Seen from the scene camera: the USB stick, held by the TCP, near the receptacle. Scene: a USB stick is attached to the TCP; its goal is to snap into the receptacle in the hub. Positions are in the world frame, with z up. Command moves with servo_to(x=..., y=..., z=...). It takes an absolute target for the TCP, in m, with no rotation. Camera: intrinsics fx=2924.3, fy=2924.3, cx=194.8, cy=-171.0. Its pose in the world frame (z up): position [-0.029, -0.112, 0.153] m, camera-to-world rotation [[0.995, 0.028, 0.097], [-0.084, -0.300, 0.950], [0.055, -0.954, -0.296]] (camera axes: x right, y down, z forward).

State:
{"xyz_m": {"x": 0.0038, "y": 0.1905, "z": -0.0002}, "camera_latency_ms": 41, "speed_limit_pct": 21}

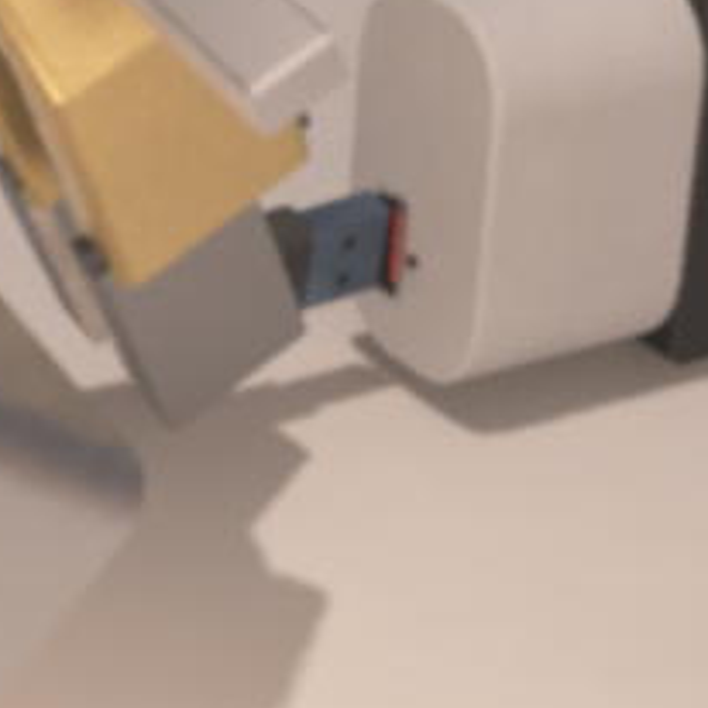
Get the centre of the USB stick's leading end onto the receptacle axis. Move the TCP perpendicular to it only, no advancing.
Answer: servo_to(x=0.0037, y=0.1908, z=-0.0015)

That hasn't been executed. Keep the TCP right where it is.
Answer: servo_to(x=0.0038, y=0.1905, z=-0.0002)
